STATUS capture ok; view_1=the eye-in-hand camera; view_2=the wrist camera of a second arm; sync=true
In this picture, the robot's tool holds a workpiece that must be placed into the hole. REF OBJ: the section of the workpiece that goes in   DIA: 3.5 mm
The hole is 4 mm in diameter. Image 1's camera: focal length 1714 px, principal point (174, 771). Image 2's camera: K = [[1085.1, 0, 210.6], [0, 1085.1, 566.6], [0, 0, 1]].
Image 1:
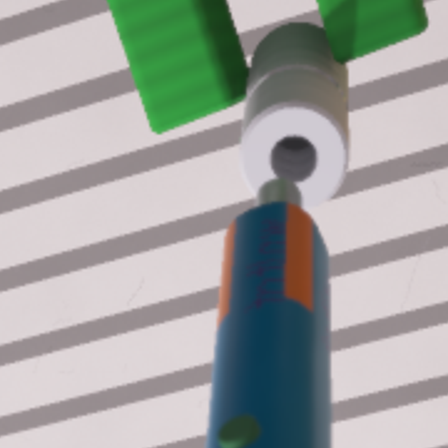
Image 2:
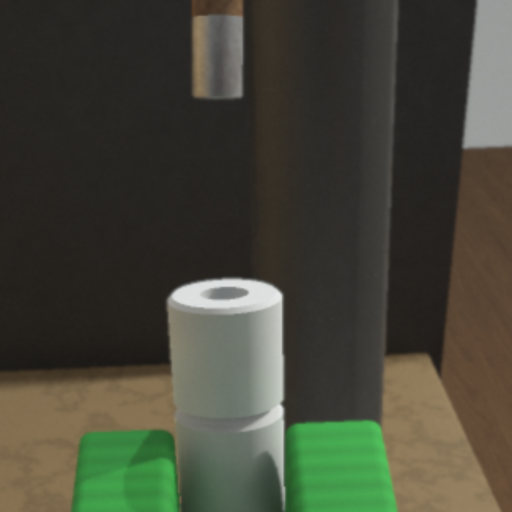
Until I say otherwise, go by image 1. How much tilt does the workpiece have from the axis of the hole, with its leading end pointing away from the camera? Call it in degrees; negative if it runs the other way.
-8
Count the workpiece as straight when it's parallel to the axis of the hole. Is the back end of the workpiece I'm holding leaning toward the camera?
No.
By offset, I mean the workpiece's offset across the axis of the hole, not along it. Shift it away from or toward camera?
Away
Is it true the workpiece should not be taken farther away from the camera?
No
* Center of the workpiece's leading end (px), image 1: (279, 198)
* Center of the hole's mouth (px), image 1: (293, 159)
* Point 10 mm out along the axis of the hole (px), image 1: (291, 204)
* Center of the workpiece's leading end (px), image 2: (217, 97)
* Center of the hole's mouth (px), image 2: (224, 293)
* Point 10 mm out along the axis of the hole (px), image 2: (219, 162)
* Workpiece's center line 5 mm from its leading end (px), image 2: (217, 20)
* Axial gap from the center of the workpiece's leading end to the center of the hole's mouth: 14.8 mm
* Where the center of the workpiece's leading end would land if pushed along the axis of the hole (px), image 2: (225, 301)
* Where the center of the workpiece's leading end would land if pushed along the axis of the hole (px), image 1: (283, 132)
